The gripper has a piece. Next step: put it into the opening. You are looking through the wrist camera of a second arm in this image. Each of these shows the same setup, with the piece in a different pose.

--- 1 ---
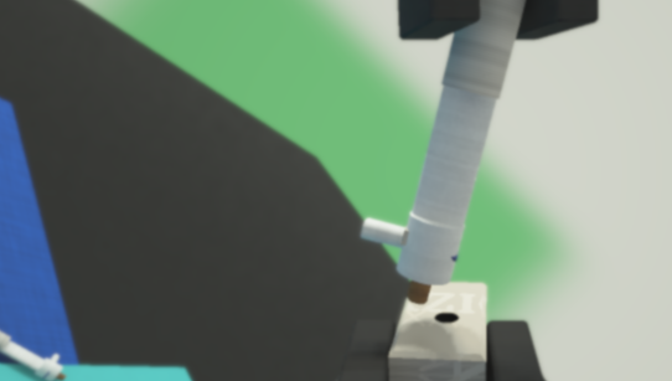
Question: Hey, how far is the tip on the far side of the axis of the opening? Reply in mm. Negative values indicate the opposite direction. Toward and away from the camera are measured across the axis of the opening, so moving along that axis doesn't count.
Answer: -1.2

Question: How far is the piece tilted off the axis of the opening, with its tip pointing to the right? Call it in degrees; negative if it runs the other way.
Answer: -14.1

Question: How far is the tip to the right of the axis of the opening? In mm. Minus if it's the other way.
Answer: -5.5

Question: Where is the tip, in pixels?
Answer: (416, 300)

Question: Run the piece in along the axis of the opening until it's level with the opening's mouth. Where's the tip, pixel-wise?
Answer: (416, 320)

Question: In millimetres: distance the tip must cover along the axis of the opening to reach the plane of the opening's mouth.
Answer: 4.0 mm

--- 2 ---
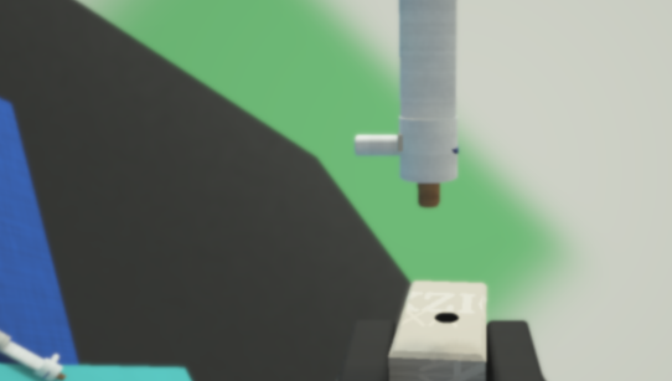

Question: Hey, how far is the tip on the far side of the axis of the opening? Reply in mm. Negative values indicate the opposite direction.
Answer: -0.9

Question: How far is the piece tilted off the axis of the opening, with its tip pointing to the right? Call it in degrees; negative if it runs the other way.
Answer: 0.0

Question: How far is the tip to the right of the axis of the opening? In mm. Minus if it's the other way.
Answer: -3.3

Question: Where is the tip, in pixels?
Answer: (428, 205)

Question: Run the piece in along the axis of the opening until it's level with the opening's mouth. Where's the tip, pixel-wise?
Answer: (429, 319)

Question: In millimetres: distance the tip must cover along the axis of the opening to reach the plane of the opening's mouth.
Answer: 22.0 mm

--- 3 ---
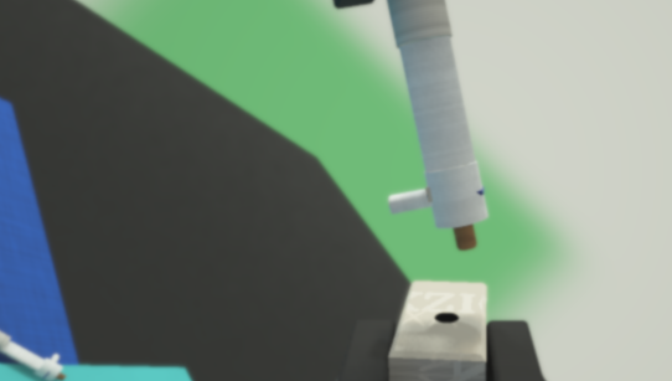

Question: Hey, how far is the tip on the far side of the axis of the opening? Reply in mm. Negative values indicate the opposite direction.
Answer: 3.8

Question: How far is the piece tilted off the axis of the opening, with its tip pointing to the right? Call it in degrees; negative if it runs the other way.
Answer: 12.1

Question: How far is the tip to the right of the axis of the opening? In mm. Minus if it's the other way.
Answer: 3.8

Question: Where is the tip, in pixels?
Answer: (467, 248)

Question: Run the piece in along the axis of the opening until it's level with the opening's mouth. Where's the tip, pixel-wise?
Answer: (466, 308)

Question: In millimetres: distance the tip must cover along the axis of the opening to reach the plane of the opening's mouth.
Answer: 12.3 mm

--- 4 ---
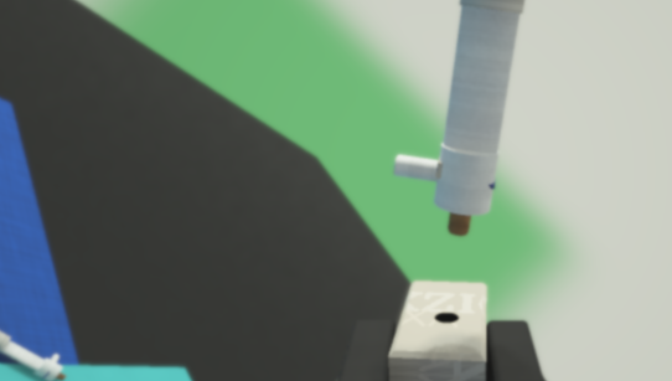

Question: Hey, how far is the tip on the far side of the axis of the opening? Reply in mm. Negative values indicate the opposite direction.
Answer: -0.3

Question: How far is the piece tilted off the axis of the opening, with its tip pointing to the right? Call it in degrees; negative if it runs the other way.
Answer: -7.5

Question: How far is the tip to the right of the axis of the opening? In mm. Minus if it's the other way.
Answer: 1.9

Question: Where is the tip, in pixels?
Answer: (457, 232)

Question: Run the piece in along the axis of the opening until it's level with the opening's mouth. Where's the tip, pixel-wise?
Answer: (457, 318)

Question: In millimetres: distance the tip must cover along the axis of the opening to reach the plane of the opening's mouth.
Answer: 16.7 mm

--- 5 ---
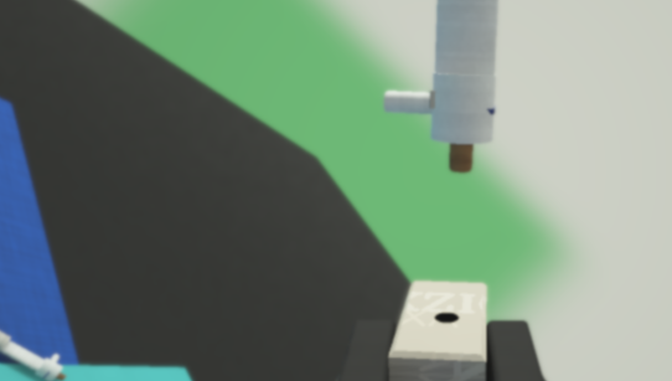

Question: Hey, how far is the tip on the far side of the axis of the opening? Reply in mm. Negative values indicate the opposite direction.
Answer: -7.1

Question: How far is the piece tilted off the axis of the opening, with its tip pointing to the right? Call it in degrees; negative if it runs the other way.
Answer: -1.9

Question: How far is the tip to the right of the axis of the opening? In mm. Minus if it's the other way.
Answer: 2.2

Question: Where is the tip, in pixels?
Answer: (460, 170)

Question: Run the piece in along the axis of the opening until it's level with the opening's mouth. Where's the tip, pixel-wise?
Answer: (458, 336)

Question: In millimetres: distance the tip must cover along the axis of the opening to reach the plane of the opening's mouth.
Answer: 29.6 mm

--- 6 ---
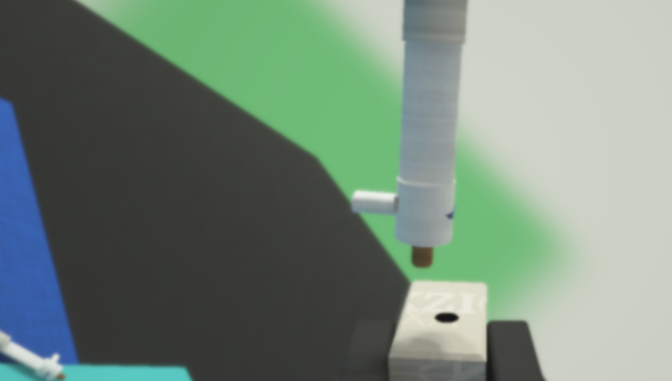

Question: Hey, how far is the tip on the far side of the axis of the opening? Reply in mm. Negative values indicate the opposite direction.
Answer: -1.9

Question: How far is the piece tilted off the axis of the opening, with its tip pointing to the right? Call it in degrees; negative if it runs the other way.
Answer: -3.2

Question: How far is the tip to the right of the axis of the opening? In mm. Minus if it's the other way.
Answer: -4.6

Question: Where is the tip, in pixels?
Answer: (421, 264)

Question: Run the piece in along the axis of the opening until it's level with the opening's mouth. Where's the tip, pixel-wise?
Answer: (422, 322)

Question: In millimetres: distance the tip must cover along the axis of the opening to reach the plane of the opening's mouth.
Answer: 11.2 mm

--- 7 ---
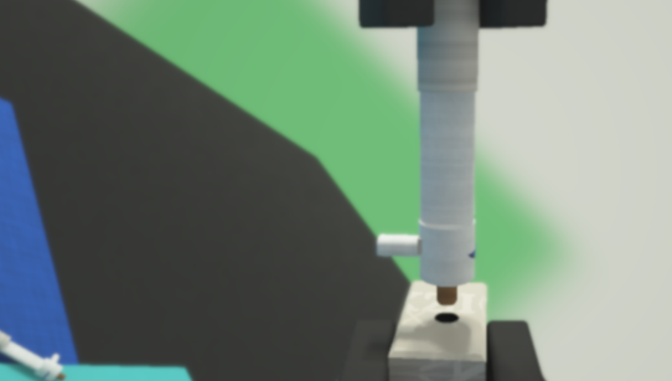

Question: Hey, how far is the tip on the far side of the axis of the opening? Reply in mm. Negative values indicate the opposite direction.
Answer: 0.0

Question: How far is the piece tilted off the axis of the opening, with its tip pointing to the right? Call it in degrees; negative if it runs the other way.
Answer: 0.0

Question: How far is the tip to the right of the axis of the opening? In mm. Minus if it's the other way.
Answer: 0.0

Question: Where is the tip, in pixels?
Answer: (446, 302)

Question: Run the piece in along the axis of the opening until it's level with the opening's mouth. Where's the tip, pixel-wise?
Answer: (446, 317)

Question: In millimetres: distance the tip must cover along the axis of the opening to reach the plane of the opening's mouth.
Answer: 3.1 mm

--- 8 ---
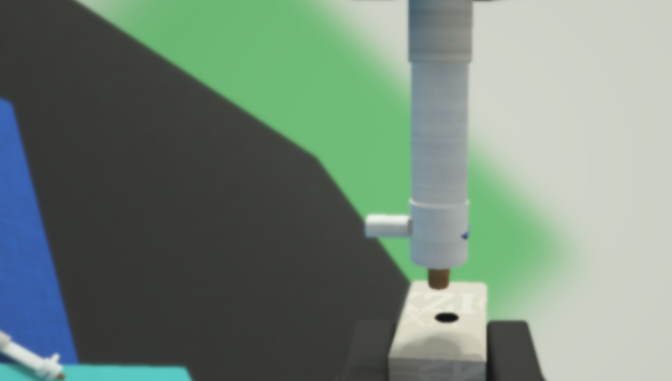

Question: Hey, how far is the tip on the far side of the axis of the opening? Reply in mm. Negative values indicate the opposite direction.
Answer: -4.0

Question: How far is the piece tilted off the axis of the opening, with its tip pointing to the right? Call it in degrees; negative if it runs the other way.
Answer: -0.4

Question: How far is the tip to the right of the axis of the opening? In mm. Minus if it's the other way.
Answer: -1.5

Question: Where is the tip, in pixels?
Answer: (438, 286)

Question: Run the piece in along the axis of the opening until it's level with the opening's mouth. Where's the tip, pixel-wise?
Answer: (438, 327)

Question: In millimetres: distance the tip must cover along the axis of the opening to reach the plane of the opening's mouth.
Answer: 8.0 mm
